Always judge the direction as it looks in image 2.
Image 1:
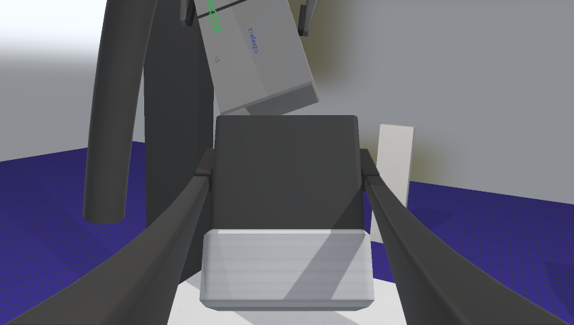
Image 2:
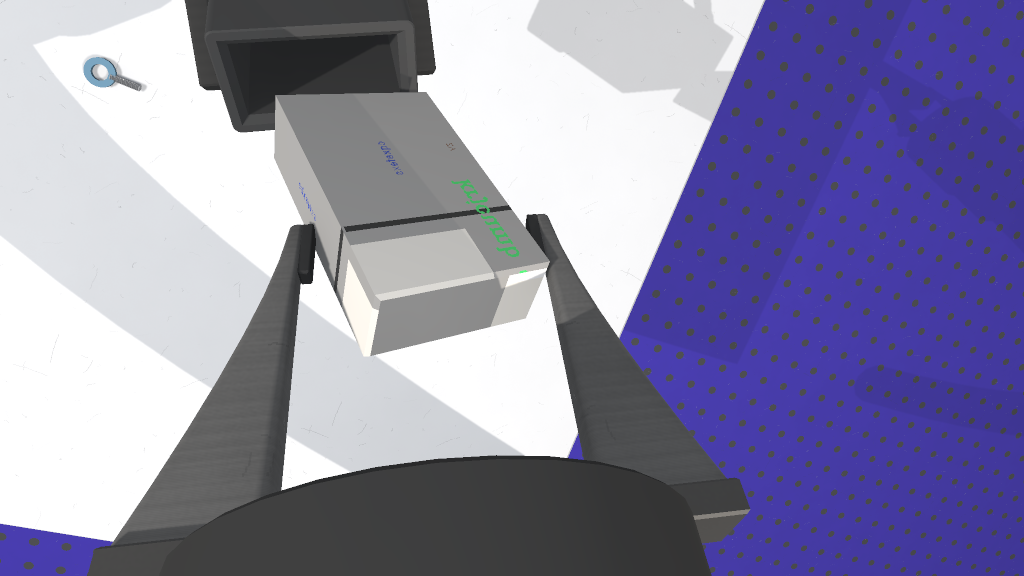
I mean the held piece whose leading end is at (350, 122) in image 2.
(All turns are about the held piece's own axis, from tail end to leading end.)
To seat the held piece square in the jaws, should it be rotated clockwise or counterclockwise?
Counterclockwise
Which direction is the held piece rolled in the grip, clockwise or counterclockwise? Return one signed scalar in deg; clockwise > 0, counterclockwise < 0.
13
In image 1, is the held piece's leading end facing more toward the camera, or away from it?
Toward
